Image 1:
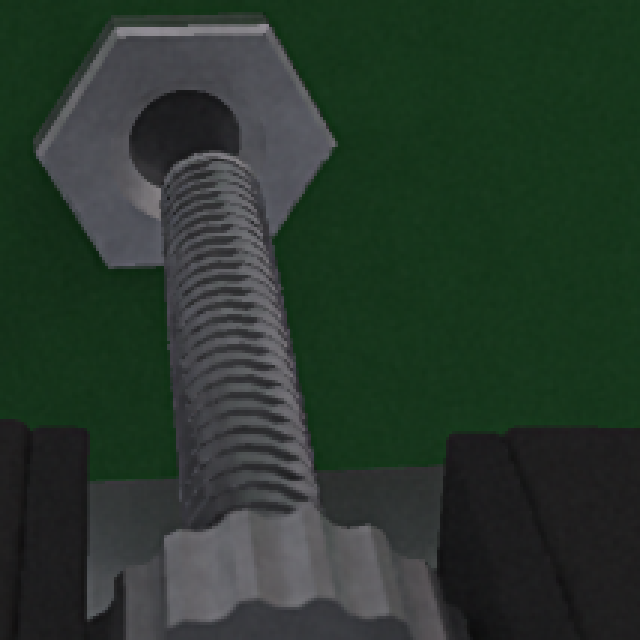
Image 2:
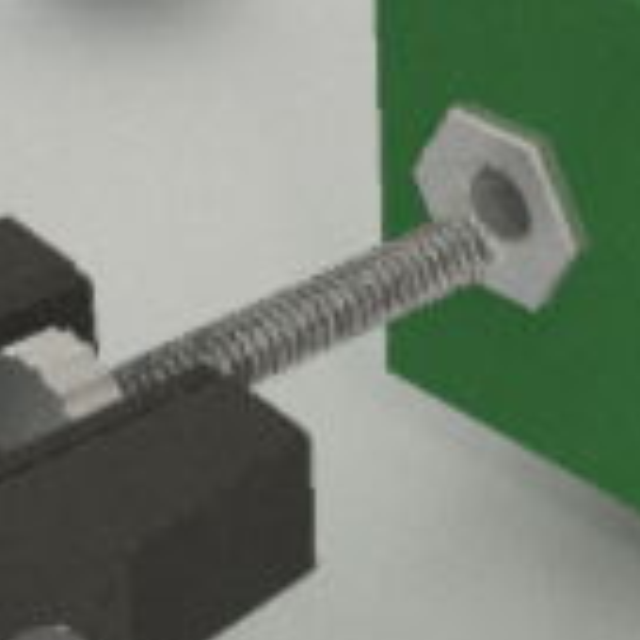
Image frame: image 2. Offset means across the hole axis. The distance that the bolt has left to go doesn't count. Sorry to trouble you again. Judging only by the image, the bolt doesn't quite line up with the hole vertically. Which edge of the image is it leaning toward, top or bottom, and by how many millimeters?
Bottom, 1.4 mm
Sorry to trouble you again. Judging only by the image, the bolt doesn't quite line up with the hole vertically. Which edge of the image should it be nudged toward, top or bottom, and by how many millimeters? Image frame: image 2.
Top, 1.4 mm
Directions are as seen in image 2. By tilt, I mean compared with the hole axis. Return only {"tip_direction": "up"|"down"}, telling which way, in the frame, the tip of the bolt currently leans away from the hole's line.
{"tip_direction": "down"}
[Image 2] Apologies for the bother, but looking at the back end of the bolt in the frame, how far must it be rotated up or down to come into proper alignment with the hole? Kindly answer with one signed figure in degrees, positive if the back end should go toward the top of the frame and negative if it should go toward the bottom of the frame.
-5°
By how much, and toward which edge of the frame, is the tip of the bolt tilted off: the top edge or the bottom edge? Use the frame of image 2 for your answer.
5° toward the bottom edge
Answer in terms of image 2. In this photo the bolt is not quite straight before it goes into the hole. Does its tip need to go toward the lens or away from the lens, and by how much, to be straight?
Away from the lens, 3°
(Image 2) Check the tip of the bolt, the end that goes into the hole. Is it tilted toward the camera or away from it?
Toward the camera
